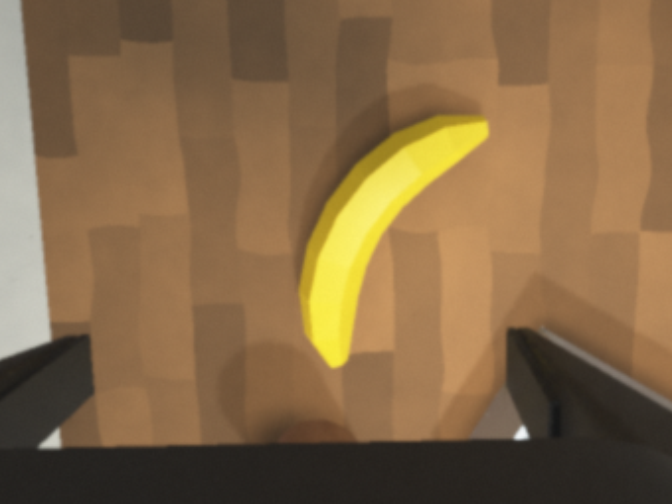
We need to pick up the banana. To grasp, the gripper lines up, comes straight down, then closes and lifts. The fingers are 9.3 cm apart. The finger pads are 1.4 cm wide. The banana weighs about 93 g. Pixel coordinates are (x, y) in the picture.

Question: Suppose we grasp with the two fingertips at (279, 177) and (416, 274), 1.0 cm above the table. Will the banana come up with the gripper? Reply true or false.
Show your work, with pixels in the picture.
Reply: Way in: clear.
The fingers overlap it by 2.0 cm from their tips.
Width at the pads: 3.5 cm
Once gripped, the pads press on it about 5° from head-on.
Weight: about 93 g
Center of mass: (367, 225), 1.0 cm horizontally from the middle of where it's gripped
The pads can hold that.
Answer: true
